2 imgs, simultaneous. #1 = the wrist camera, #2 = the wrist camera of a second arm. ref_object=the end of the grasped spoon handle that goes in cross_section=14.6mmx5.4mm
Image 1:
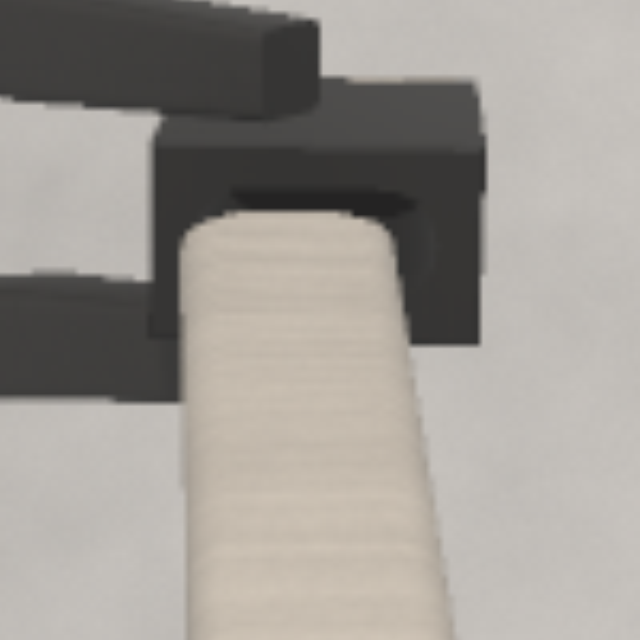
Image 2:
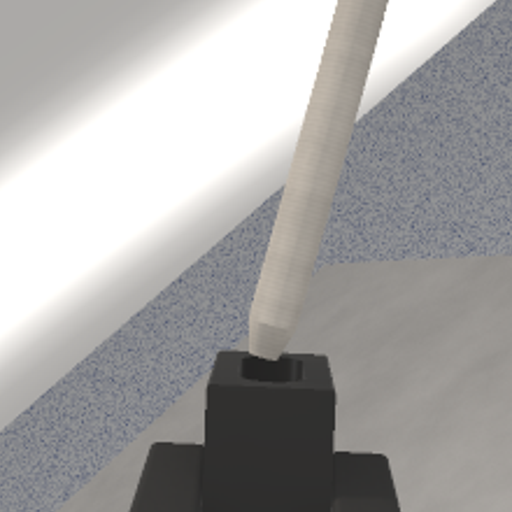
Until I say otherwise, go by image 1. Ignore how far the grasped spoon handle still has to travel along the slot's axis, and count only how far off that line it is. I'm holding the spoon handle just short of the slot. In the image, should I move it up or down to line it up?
down
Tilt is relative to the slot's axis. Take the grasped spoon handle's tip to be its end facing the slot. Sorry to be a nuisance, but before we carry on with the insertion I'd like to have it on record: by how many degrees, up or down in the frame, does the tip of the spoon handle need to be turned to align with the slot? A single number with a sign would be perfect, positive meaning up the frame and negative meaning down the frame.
-13°
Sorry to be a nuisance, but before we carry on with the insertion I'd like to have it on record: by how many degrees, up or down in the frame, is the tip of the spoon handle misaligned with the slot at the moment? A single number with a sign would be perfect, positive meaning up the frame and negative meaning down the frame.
+13°
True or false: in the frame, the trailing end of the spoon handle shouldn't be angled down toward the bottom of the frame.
True
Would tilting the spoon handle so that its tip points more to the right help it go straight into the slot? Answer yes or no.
yes
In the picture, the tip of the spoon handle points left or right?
left
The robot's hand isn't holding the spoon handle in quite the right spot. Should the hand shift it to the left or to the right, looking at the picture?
It should shift it to the right.
